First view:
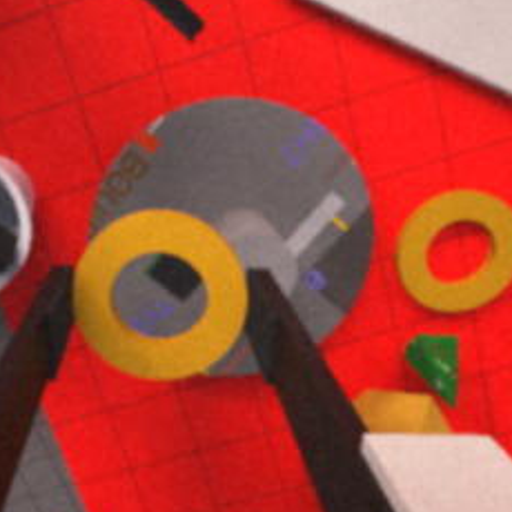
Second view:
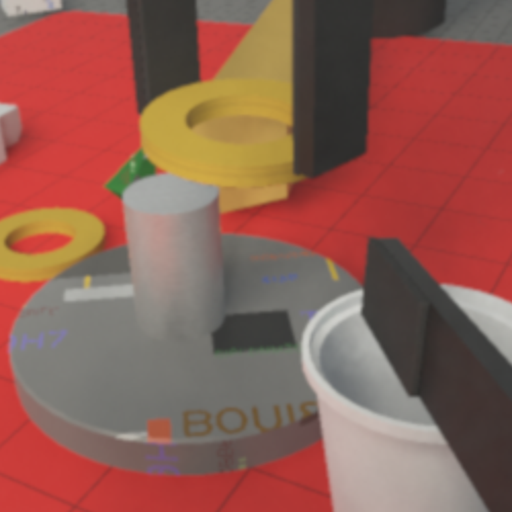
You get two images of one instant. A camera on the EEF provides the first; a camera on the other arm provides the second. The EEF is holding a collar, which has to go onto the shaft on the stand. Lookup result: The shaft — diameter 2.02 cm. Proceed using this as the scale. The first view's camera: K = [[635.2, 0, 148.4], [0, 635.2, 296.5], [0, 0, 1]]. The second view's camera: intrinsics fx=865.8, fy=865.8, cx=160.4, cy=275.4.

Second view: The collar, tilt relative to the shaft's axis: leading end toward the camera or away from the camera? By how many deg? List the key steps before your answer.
If it were straight, the collar would be seen about 68° from end-on
It's seen about 64° from end-on
Its rear end leans 68 - 64 = 4° toward the camera, so its leading end points away from the camera
=> away, 4 deg

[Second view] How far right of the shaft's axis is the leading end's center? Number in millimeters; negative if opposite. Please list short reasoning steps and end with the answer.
Leading end at (243, 139), shaft at (170, 192)
Gap along the axis ≈ 18.2 mm
Pushed straight on, it lands at (246, 228)
Its miss has a component of 73.2 px right
Scale that way ≈ 5.01 px/mm
Offset = 73.2 / 5.01 = 14.6 mm
=> 14.6

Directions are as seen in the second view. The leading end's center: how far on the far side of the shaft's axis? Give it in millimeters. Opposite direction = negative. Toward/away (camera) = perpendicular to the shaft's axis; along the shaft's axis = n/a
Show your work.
The second view: leading end at (243, 139), shaft at (170, 192)
The first view: leading end at (160, 294), shaft at (255, 274)
Let g be the gap along the axis, d the offset away from the second view's camera, and s the offset to the right in the second view
s ≈ 14.6 mm
In the second view it looks 8.5 mm out along the axis: 0.91 g + 0.42 d - 0.02 s = 8.5
In the first view it looks -5.7 mm out along the axis: 0.33 g + 0.89 d + 0.32 s = -5.7
Solving: g = 18.1 mm, d = -18.4 mm
=> -18.4

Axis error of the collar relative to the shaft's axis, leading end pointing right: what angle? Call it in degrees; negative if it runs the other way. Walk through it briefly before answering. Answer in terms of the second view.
Leading end at (243, 139)
10 mm back along its center line: (243, 86)
If it were straight, that would be at (241, 85)
The difference has a component of 2.6 px right
At about 5.79 px/mm, that's 2.6 / 5.79 = 0.4 mm
Its rear end leans asin(0.4 / 10) = 2° that way, so its leading end points left
=> -2
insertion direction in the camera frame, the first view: [0.01, -0.32, 0.95]
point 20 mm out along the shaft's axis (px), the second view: (162, 101)
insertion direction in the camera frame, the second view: [0.08, 0.86, 0.51]
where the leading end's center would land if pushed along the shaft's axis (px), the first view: (159, 270)

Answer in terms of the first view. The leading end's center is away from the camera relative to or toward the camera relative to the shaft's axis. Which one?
toward
